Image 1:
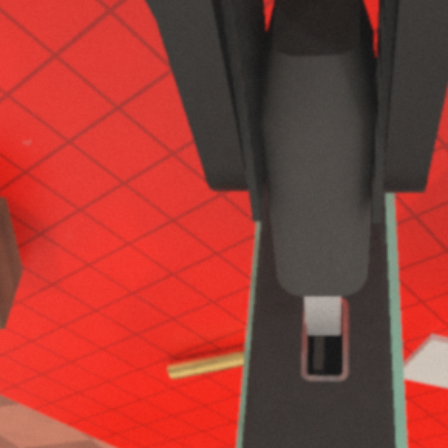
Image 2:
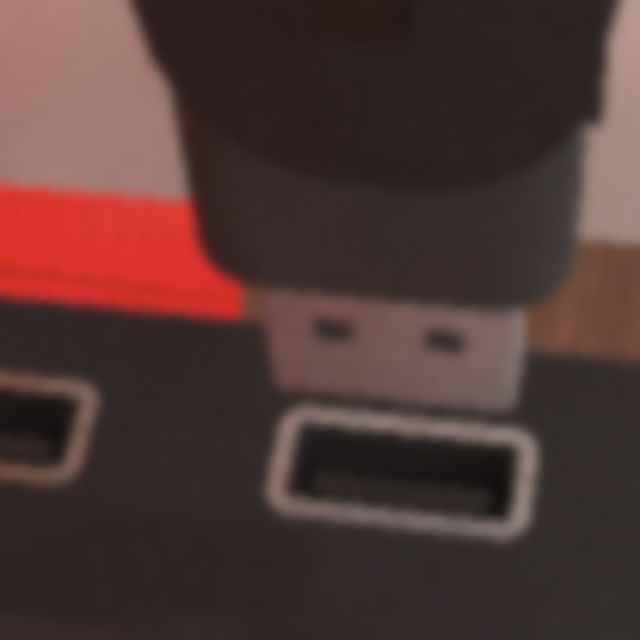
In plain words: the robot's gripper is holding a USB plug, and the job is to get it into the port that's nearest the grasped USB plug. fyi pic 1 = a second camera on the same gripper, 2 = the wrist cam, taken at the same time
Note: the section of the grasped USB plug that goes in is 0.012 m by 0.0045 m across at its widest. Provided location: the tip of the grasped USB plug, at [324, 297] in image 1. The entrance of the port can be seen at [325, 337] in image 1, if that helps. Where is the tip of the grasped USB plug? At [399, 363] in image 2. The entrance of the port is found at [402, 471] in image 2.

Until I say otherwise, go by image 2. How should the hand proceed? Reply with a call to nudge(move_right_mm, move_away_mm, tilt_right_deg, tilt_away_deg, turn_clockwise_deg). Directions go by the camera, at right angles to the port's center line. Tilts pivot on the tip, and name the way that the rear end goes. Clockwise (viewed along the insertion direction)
nudge(-0.1, 0.0, 0, 0, 0)
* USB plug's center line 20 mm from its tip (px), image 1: [321, 196]
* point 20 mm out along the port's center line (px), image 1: [322, 253]
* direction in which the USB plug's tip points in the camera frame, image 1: [0.10, 0.57, 0.82]
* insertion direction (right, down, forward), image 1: [0.10, 0.57, 0.82]
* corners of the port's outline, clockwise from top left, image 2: [297, 419], [523, 444], [512, 525], [280, 498]
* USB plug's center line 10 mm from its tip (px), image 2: [392, 240]
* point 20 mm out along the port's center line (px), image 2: [391, 246]
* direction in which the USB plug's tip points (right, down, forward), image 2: [0.10, 0.57, 0.82]
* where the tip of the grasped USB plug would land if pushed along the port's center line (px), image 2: [404, 471]
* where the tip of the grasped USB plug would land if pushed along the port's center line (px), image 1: [325, 338]
